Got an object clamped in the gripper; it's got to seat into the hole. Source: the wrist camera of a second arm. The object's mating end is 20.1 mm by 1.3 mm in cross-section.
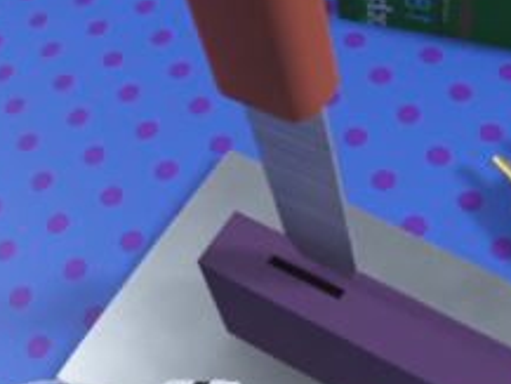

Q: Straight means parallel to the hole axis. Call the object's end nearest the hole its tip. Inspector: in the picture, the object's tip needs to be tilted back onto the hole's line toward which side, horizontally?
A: Left
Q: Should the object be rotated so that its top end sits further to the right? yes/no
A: yes
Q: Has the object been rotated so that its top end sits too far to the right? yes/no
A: no
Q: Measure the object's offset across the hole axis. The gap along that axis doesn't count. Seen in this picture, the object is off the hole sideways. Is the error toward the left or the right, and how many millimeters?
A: Toward the right, 5.6 mm
